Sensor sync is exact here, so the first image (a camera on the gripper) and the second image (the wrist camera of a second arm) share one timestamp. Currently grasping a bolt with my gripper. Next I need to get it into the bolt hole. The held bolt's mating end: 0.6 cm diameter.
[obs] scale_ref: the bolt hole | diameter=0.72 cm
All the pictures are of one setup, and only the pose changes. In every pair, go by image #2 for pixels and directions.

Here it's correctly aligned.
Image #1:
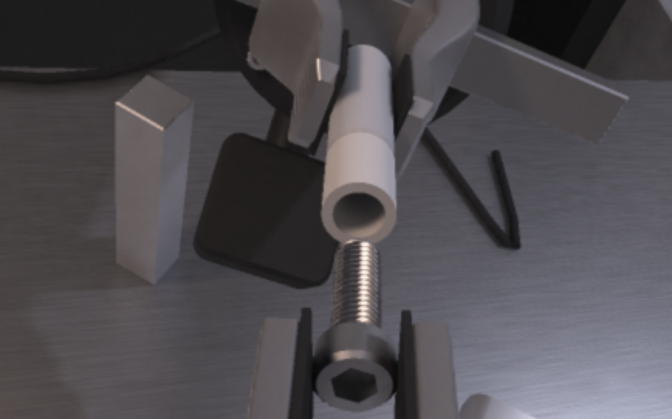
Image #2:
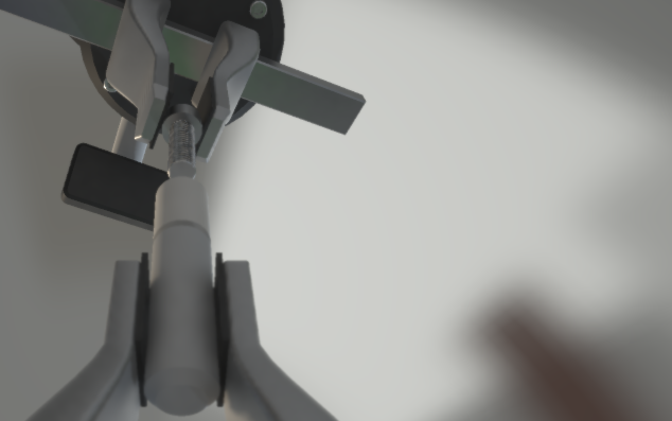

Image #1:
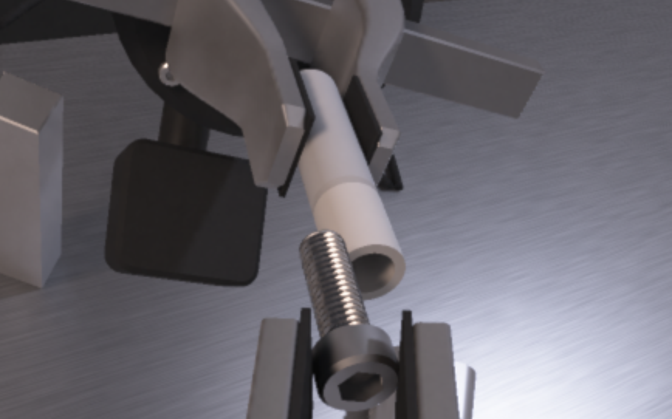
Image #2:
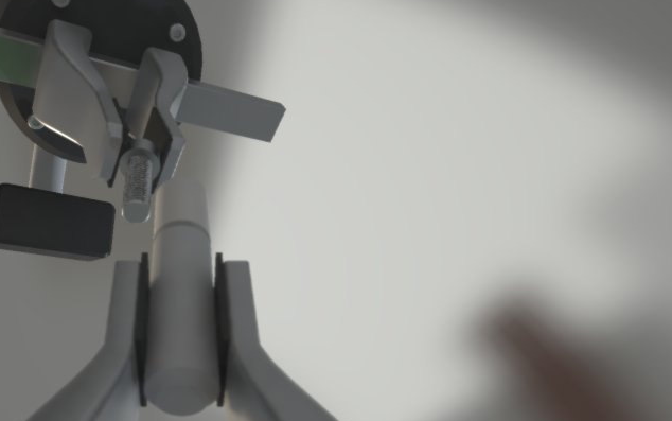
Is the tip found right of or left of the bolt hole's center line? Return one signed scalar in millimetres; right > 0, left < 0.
-9.0
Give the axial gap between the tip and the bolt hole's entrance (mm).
2.6
